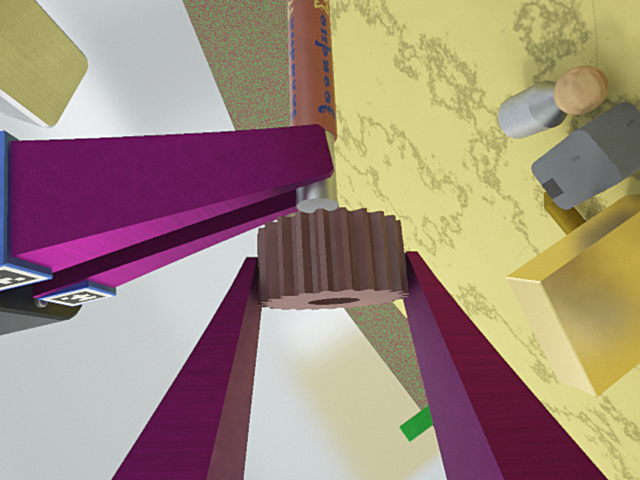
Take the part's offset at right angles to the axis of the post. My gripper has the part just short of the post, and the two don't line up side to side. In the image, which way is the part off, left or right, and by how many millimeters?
Right, 3.1 mm
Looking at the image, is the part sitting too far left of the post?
No
